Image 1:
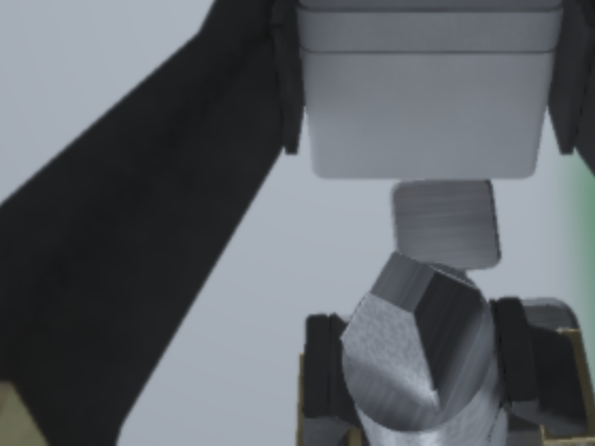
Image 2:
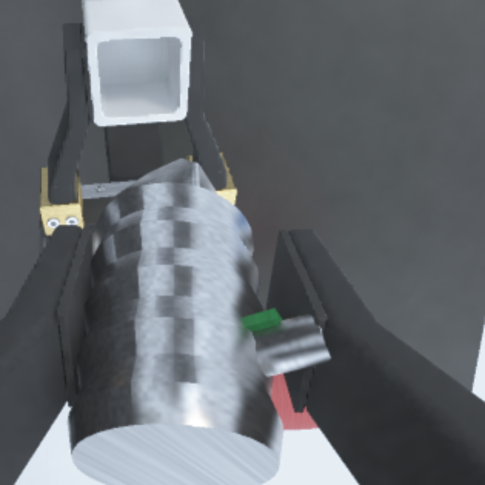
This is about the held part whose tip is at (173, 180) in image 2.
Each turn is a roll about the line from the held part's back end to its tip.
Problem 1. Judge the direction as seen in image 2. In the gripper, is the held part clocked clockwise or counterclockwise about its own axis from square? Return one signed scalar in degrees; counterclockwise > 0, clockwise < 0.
31
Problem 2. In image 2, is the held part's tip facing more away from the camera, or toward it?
away
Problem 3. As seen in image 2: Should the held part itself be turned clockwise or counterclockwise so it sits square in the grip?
clockwise
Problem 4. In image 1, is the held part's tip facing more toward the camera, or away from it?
toward
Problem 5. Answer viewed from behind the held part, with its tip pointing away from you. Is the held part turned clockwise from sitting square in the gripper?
no
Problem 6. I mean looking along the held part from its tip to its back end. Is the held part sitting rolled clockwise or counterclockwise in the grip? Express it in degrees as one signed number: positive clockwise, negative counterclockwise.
31
